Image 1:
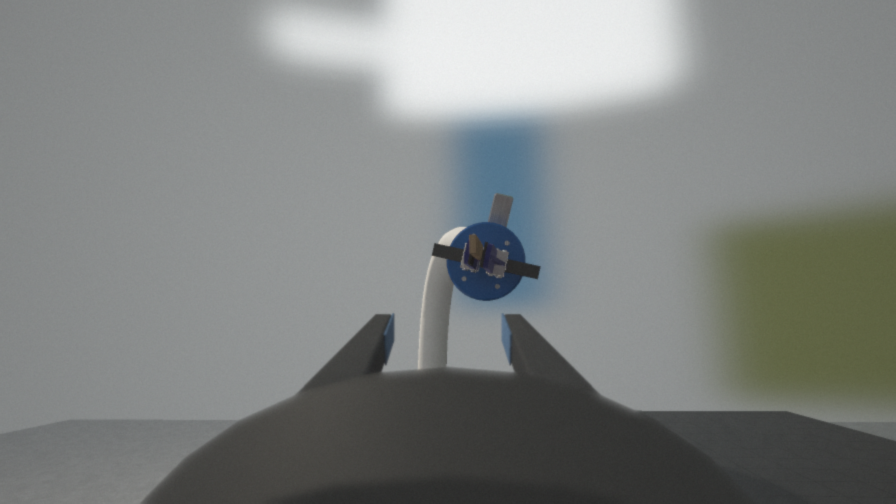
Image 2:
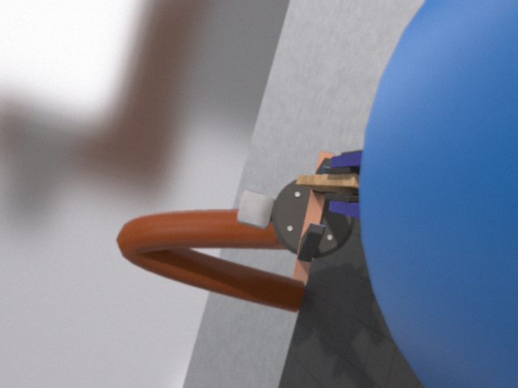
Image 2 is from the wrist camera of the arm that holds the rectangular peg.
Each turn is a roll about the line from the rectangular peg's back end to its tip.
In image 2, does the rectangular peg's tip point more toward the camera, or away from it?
Away
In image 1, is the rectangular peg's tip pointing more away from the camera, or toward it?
Toward
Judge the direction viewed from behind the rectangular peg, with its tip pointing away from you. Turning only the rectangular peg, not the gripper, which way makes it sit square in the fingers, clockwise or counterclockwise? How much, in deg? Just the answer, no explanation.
Counterclockwise, 14°
